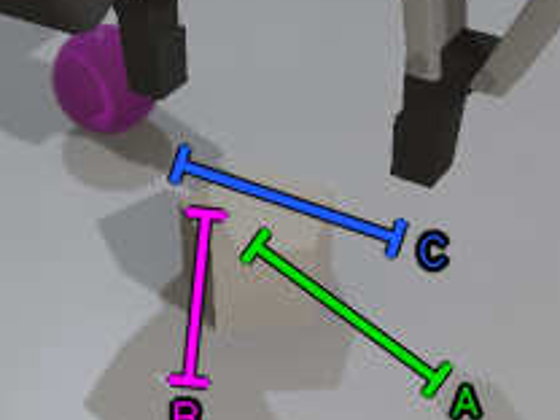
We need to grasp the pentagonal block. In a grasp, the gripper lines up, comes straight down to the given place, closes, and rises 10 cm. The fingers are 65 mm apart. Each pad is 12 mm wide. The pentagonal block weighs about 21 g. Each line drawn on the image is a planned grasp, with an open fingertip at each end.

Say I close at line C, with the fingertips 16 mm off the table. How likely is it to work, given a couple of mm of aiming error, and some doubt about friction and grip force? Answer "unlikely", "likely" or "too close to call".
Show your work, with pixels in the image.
Open fingertips: (179, 164) and (396, 238)
Way in: clear.
The fingers overlap it by 8 mm from their tips.
Width at the pads: 27 mm
Once gripped, the pads press on it about 20° from head-on.
Weight: about 21 g
Center of mass: (258, 250), 15 mm horizontally from the middle of where it's gripped
The pads can hold that.
Answer: likely
